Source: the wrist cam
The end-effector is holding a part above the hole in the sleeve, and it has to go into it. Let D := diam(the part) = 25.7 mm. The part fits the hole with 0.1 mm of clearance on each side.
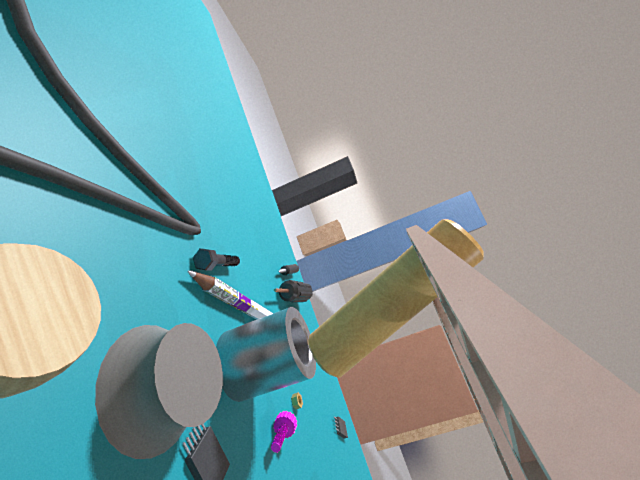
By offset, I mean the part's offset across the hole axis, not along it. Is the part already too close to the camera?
Yes
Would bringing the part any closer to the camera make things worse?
Yes
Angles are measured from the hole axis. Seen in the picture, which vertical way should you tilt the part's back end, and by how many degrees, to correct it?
Down, 19°
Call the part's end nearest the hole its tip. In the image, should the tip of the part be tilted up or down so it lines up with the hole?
up
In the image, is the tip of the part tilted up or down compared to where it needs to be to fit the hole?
down
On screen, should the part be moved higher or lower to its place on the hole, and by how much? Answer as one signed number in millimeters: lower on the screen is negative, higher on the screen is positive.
+11.3 mm
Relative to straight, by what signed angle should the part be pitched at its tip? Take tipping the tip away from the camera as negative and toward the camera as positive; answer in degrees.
+7°
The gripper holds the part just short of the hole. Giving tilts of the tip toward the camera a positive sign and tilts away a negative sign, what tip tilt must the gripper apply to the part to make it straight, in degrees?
+7°
